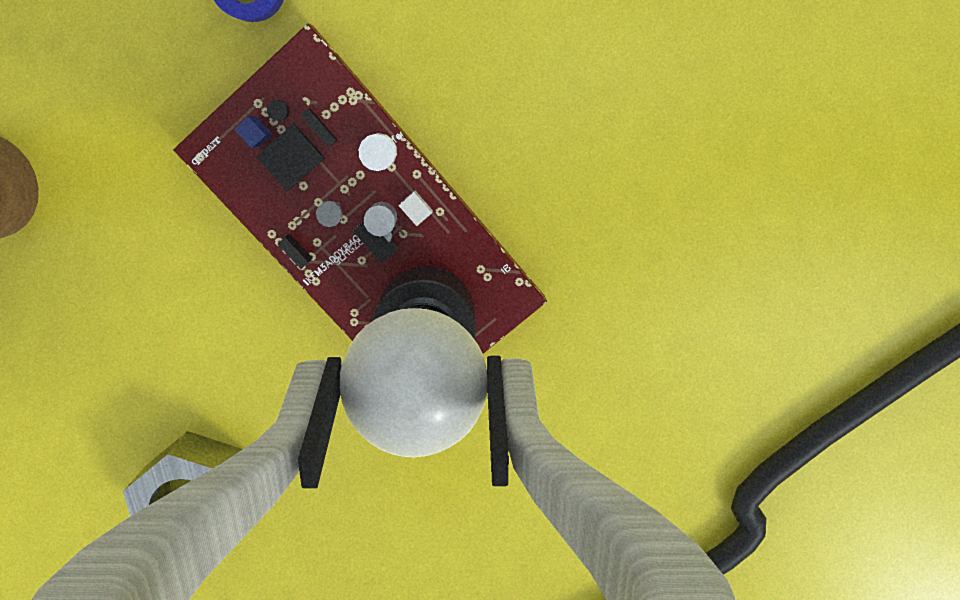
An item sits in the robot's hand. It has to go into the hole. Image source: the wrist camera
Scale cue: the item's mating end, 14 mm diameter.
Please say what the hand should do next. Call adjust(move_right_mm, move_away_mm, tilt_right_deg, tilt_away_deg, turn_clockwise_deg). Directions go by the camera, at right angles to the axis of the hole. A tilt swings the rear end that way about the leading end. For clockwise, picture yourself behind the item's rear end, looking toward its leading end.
adjust(0.0, 0.0, 0, 0, 0)
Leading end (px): [423, 333]
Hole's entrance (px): [423, 331]
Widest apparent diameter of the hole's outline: 70 px
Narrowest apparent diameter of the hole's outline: 67 px
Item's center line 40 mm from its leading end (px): [410, 403]
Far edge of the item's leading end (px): [417, 362]
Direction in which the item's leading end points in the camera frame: [-0.02, -0.24, 0.97]
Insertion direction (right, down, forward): [-0.02, -0.24, 0.97]
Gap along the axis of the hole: 1.3 mm
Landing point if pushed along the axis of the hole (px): [423, 331]
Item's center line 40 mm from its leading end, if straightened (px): [410, 403]
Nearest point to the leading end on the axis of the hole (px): [423, 333]
